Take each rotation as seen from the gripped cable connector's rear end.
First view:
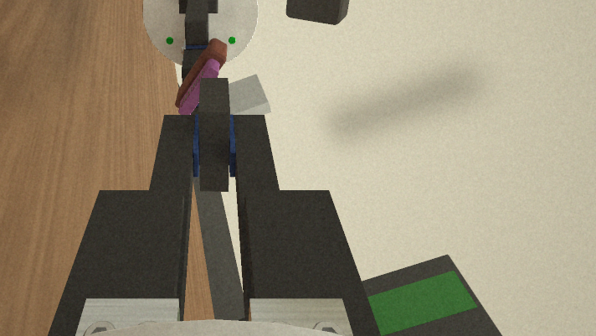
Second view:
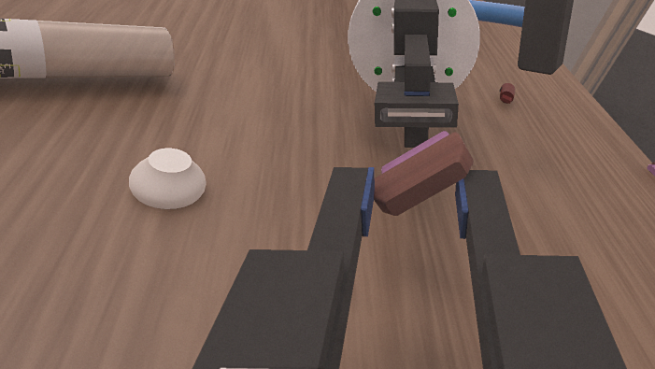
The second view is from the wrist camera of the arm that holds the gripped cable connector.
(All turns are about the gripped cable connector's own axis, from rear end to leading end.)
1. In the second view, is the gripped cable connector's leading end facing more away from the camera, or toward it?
away
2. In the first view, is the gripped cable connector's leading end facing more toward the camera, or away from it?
toward
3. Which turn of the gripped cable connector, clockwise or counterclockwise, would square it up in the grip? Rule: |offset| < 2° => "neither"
clockwise
